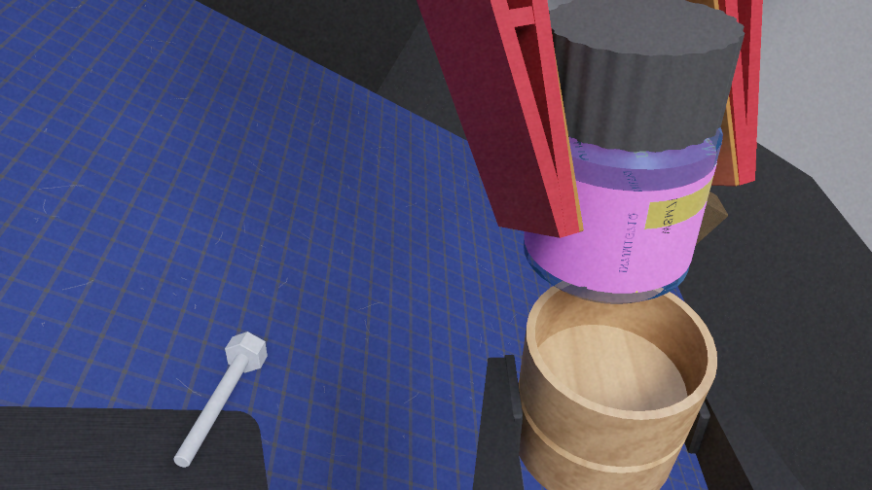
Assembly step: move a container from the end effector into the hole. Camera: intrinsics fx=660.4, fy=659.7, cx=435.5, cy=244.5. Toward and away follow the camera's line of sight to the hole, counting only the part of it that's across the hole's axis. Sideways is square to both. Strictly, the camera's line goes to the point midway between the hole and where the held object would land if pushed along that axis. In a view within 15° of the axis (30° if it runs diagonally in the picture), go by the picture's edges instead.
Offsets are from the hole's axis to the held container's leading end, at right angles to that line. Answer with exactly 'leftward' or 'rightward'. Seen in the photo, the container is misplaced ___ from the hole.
leftward
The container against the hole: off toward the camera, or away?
away
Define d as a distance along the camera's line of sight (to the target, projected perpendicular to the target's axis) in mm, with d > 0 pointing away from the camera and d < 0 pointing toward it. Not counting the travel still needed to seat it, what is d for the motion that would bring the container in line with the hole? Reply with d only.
-6
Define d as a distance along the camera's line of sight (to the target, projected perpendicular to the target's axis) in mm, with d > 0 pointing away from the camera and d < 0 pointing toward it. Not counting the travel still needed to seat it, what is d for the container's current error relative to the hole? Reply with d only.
6
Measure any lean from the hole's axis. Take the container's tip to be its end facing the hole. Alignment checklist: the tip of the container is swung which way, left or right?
right
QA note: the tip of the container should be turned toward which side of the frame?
Left
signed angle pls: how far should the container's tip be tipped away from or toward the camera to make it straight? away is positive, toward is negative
+6°
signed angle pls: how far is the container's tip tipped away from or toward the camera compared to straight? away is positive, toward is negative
-6°
